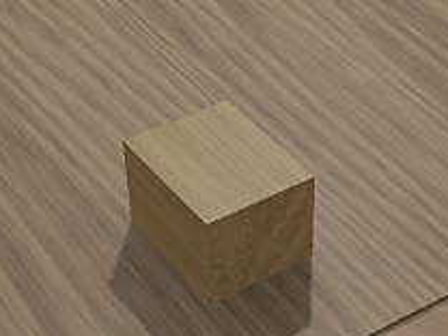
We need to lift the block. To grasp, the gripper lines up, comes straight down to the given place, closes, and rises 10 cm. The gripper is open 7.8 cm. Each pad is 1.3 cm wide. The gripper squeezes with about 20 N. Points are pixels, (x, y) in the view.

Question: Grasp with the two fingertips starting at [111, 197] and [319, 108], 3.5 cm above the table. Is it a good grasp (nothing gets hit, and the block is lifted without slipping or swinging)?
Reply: No.
